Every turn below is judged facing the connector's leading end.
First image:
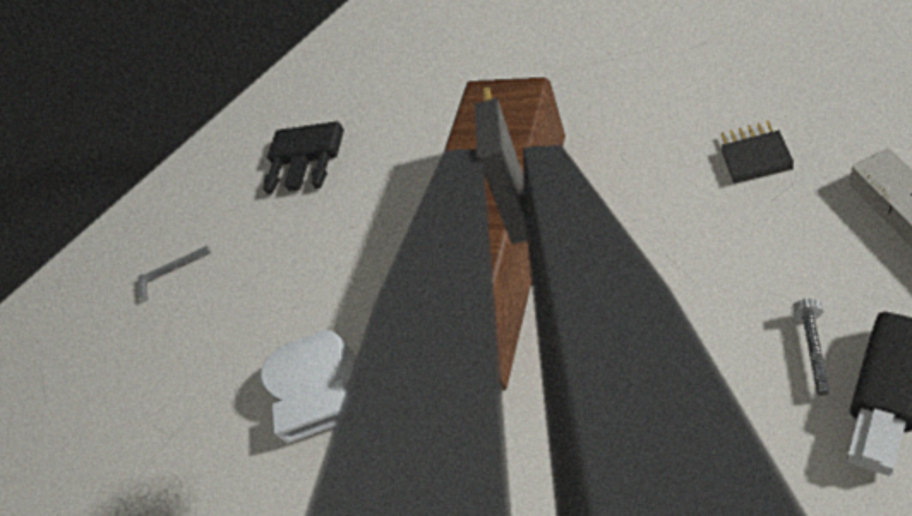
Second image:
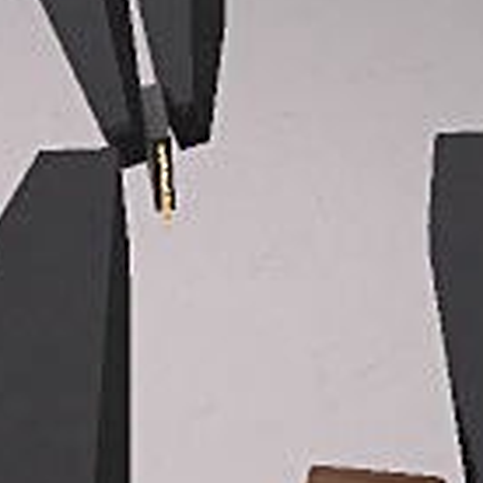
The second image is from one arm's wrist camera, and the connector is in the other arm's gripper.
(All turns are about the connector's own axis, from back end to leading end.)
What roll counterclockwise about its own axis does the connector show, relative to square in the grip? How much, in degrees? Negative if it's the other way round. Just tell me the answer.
-15
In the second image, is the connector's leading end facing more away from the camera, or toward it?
Toward
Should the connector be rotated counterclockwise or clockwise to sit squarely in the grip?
Counterclockwise
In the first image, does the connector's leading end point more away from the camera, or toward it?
Away
